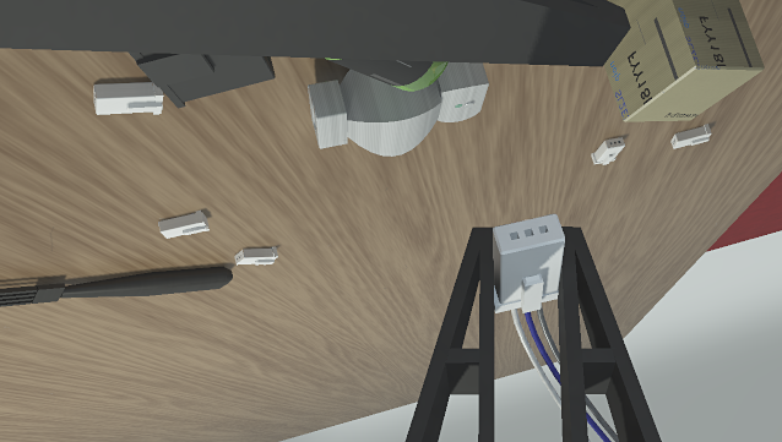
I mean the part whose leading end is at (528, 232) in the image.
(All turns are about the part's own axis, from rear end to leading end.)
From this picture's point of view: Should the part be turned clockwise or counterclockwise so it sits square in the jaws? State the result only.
clockwise

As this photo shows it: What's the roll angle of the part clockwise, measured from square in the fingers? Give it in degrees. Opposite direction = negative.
-14.5

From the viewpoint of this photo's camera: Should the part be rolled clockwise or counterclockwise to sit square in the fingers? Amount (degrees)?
14.5° clockwise

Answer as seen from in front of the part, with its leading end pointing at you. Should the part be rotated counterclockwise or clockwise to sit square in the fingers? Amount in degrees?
14.5° clockwise
